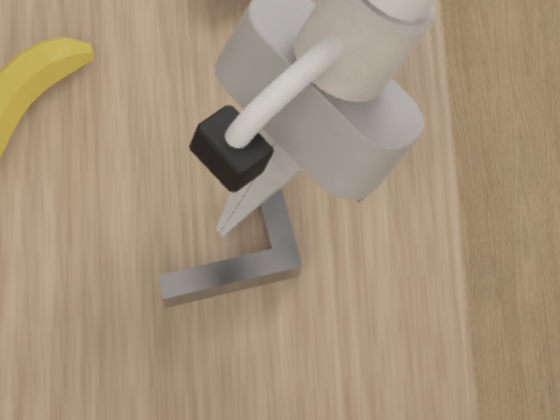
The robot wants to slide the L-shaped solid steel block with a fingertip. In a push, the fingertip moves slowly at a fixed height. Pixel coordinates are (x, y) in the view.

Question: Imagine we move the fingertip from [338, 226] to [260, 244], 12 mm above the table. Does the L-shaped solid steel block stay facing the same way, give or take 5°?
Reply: Yes
